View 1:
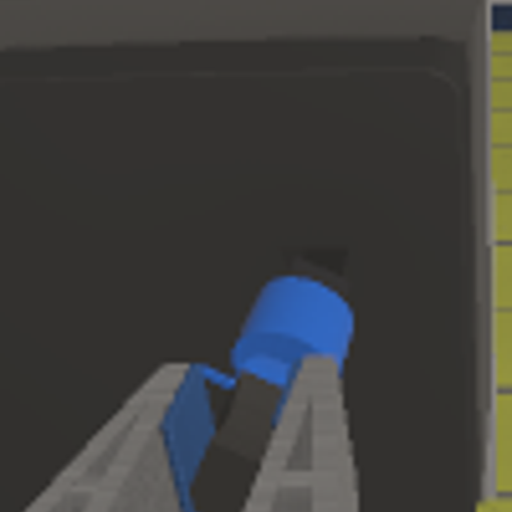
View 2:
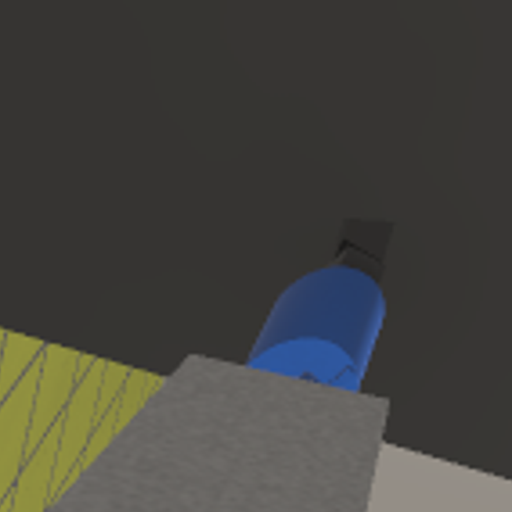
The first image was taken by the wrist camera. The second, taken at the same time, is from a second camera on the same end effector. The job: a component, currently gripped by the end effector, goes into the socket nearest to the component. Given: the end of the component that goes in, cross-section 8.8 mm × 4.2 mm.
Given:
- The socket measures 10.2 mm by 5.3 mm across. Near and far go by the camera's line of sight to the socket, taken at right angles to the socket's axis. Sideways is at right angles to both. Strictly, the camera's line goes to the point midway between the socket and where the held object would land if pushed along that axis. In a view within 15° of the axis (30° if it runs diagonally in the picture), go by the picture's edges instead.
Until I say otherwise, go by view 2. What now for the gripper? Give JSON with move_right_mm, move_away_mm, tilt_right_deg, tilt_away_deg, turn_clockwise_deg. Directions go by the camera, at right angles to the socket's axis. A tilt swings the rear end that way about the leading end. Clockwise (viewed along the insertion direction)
{"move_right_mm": 0.6, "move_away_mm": -1.2, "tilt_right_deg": 0, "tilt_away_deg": 0, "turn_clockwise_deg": -27}
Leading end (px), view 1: (318, 280)
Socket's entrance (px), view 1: (315, 265)
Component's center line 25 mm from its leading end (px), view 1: (287, 362)
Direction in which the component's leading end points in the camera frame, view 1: [-0.01, -0.43, 0.90]
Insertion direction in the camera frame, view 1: [-0.01, -0.43, 0.90]
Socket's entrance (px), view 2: (358, 255)
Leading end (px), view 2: (343, 276)
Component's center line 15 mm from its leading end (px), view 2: (317, 338)
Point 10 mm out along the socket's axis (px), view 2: (343, 293)
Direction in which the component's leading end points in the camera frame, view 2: [-0.01, -0.43, 0.90]
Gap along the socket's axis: 3.8 mm
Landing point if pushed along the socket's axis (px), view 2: (349, 262)
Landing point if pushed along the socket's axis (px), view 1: (323, 269)
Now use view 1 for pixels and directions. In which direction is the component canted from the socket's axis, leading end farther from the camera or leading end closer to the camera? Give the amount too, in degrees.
0°
